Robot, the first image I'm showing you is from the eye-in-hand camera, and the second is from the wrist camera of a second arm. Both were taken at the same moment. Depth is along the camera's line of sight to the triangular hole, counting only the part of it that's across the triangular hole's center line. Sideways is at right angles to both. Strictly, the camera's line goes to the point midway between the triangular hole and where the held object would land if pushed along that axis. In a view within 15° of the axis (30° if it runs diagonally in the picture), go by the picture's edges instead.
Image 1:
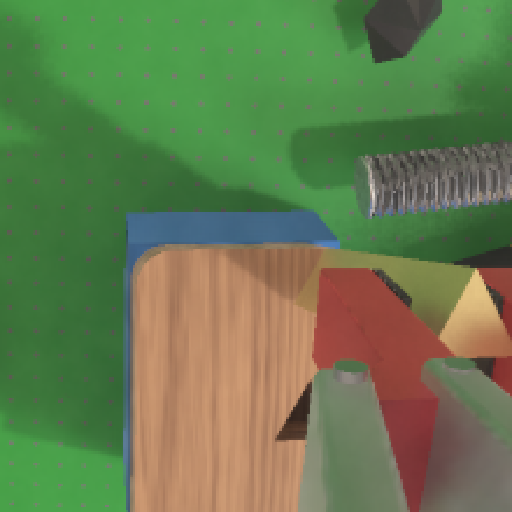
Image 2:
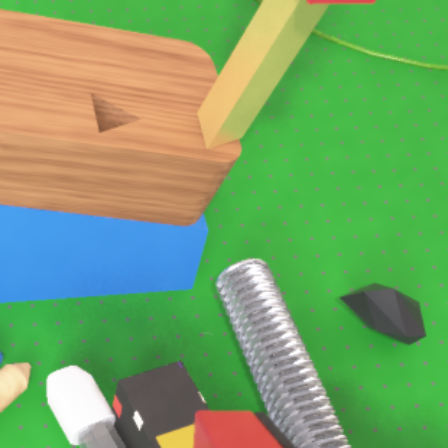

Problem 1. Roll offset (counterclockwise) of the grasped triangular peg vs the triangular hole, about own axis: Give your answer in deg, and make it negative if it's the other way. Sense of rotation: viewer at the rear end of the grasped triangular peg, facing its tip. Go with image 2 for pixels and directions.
-1

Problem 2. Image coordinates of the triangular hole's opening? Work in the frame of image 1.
(308, 419)

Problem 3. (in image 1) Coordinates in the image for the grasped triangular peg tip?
(325, 285)

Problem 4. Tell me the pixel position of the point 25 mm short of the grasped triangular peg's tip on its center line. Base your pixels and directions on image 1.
(353, 293)

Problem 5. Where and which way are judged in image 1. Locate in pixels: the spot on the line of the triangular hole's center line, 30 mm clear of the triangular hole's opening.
(337, 447)

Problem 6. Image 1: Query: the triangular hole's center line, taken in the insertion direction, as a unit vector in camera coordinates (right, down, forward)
[0.04, 0.00, 1.00]

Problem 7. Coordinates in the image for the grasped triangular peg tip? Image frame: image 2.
(215, 133)

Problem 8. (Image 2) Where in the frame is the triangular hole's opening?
(110, 114)

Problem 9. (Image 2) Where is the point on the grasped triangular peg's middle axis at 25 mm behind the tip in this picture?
(252, 73)

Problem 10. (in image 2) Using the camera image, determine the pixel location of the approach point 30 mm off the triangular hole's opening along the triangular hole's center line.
(146, 38)

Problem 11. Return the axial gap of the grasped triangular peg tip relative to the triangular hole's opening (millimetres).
2

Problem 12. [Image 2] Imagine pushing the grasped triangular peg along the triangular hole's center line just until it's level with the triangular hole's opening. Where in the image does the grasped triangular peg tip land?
(213, 136)

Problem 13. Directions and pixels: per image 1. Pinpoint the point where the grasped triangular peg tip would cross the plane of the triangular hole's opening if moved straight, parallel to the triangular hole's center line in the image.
(323, 284)

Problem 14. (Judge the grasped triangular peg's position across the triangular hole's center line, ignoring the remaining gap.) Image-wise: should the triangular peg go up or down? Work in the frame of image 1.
Down

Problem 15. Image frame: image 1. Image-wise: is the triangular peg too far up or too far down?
Too far up
